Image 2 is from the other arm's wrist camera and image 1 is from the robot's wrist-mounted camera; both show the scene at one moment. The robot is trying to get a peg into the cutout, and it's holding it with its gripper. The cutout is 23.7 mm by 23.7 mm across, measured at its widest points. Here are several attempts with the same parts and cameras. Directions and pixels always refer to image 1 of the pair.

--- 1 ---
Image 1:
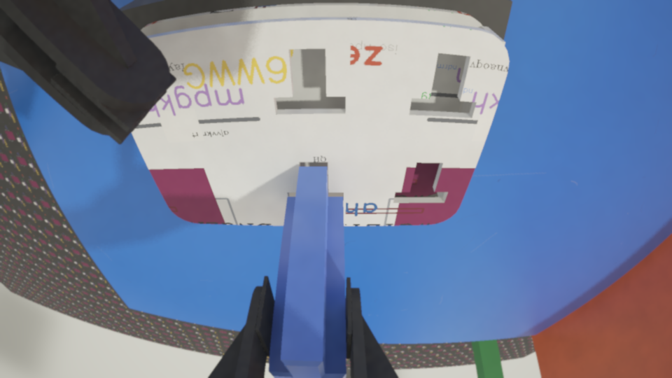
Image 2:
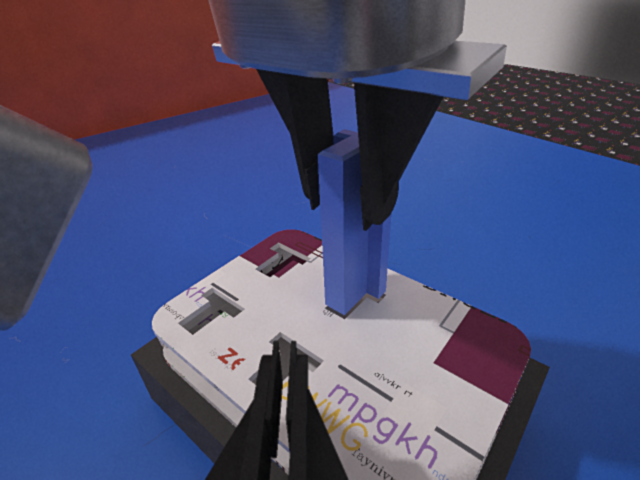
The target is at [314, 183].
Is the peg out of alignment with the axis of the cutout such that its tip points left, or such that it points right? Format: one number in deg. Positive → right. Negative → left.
0
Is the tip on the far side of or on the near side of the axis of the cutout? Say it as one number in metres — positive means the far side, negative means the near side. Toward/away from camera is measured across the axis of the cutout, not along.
0.0000
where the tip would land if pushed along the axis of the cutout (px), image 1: [314, 183]

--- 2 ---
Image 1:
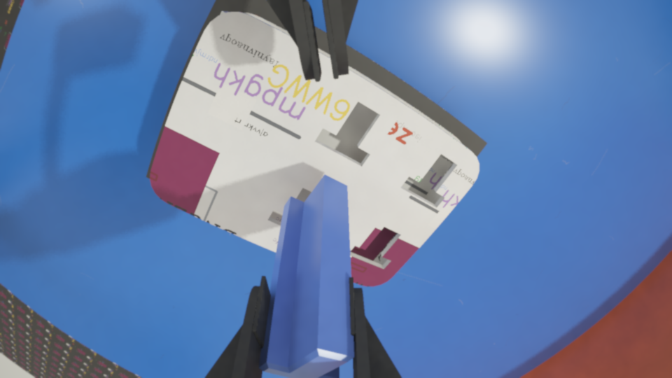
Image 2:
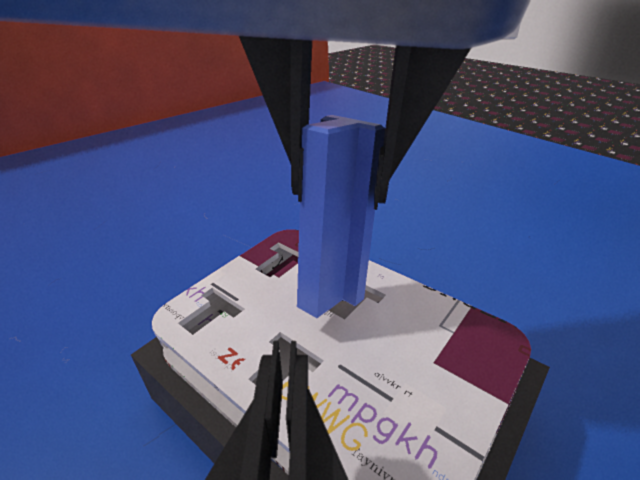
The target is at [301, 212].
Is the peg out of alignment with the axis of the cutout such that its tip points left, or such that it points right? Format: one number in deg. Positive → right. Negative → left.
4
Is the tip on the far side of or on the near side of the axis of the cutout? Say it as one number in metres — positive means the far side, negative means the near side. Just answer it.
-0.0142
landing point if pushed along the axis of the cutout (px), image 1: [320, 185]

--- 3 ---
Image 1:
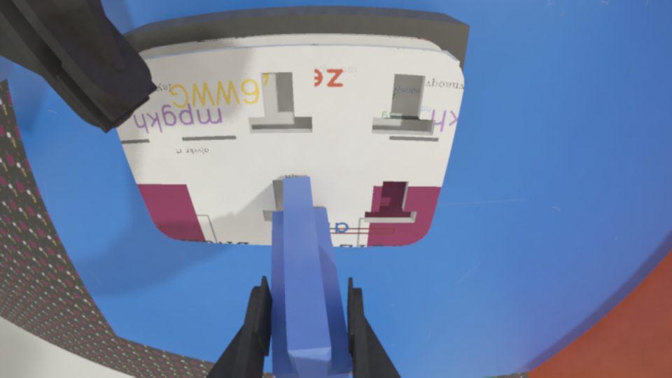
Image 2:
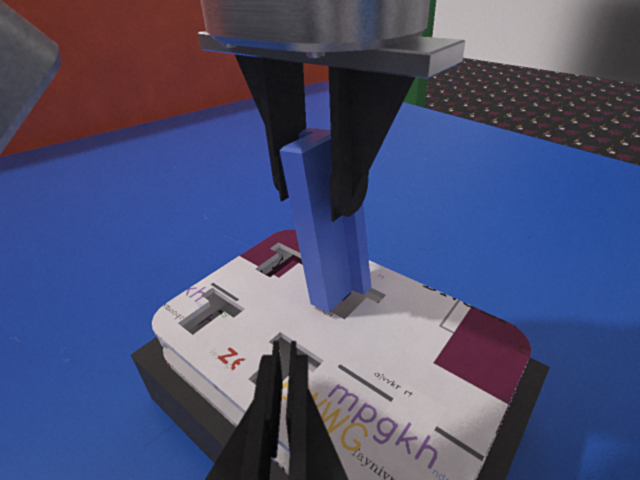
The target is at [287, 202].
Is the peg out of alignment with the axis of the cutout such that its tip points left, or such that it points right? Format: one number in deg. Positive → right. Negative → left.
-7
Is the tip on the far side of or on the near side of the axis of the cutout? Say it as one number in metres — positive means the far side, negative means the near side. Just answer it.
-0.0047
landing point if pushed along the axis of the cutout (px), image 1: [298, 195]

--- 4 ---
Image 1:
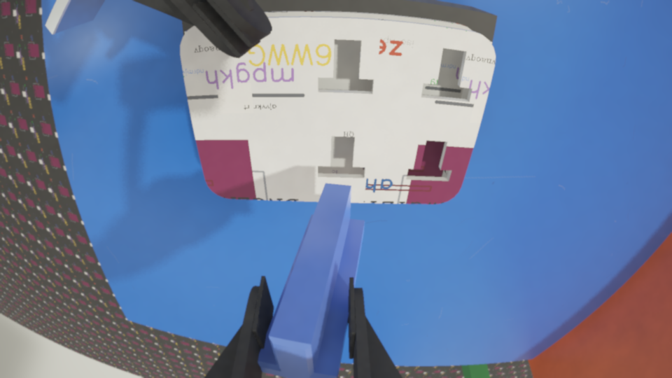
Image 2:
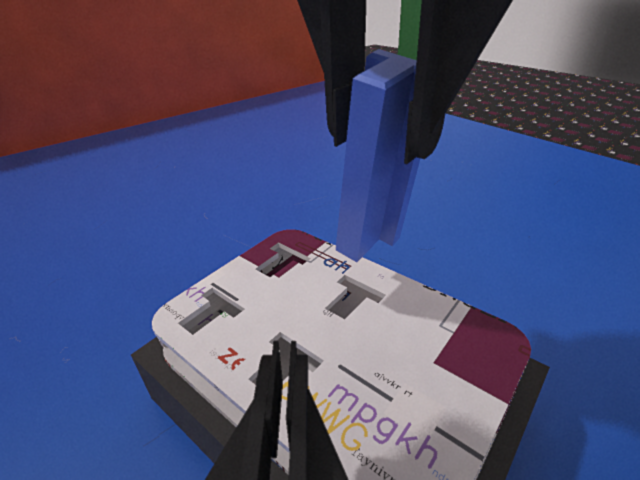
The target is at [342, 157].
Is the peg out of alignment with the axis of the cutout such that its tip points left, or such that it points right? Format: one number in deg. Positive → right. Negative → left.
10
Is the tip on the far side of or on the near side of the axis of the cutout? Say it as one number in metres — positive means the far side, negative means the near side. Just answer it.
0.0054
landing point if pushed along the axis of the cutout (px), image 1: [338, 167]
